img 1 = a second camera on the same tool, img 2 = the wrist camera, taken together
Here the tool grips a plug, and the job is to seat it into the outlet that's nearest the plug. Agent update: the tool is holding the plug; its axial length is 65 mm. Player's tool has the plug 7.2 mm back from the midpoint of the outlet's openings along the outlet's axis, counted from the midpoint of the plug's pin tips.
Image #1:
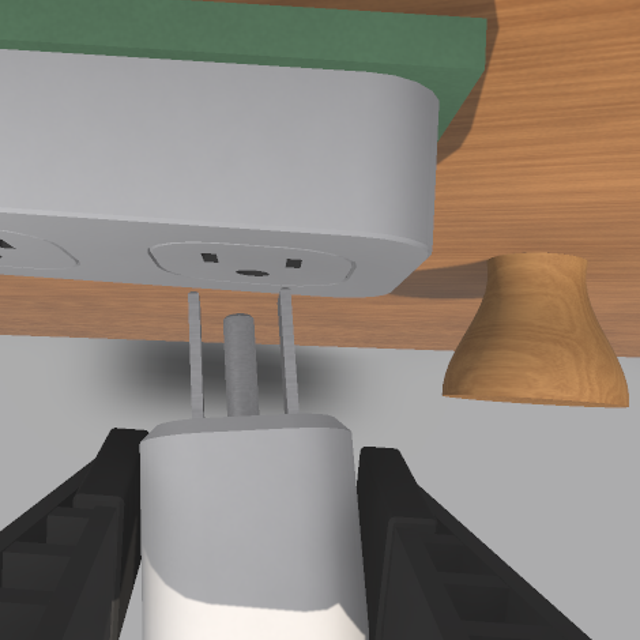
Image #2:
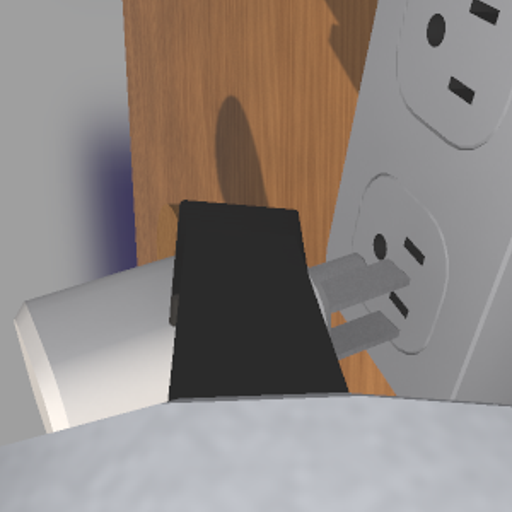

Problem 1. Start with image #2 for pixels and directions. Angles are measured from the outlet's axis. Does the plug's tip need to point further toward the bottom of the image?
Yes
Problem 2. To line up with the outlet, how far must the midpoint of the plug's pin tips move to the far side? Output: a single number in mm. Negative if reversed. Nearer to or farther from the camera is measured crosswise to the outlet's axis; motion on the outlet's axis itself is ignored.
6.2
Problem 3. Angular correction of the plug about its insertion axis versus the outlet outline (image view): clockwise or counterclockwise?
counterclockwise
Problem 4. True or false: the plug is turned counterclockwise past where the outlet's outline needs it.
False
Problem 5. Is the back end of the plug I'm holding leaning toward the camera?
Yes.
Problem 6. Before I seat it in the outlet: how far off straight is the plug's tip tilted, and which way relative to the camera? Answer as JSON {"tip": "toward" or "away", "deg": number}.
{"tip": "away", "deg": 3}
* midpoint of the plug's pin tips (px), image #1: (238, 305)
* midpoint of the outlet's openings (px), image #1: (252, 266)
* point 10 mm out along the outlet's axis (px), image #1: (247, 329)
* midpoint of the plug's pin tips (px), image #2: (378, 281)
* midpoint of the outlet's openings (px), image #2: (393, 263)
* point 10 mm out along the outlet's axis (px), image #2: (348, 268)
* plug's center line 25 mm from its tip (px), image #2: (261, 322)
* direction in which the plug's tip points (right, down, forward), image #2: [0.90, -0.28, 0.33]
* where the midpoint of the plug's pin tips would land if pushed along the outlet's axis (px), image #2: (412, 277)
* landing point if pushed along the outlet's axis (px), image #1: (242, 258)
